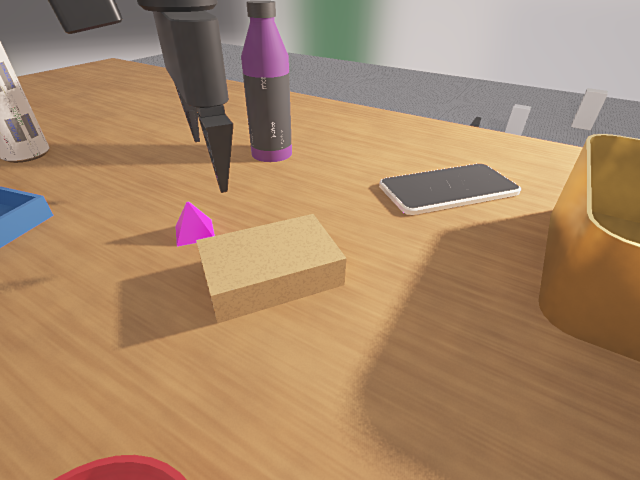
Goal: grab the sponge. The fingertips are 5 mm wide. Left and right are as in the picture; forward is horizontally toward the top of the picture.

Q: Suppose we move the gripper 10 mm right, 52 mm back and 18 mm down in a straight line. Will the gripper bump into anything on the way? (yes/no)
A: no
